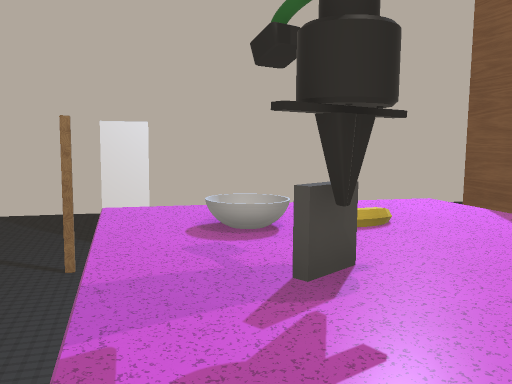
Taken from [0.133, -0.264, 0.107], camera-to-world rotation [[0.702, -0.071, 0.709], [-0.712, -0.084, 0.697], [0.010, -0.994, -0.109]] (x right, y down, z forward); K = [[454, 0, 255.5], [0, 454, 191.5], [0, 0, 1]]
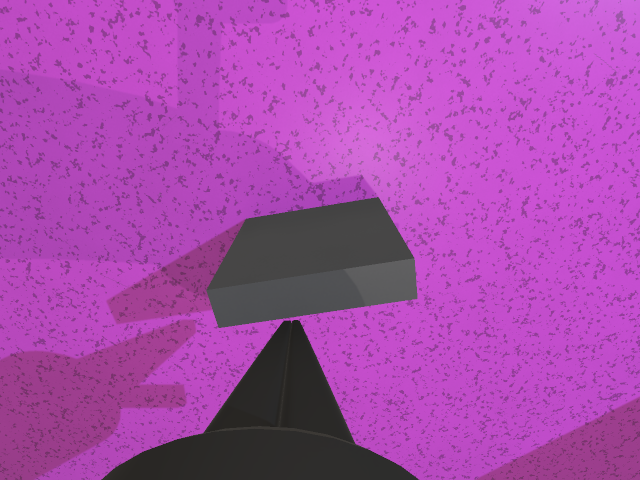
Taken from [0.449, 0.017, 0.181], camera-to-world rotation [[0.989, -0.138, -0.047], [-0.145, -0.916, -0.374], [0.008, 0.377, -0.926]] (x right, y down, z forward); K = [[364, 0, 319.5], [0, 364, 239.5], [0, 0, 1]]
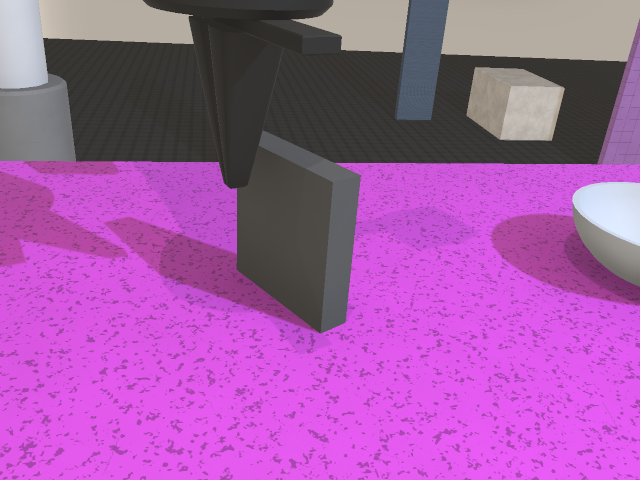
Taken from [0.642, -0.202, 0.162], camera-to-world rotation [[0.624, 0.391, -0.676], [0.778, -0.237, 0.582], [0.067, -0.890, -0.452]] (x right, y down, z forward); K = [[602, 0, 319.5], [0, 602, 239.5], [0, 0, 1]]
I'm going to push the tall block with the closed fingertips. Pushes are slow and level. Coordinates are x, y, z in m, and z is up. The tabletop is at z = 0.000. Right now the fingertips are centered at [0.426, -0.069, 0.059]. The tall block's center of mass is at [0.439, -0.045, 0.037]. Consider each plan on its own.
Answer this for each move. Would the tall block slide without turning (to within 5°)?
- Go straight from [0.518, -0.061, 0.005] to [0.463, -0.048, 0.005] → Yes
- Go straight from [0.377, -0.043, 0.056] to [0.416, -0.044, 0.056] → Yes
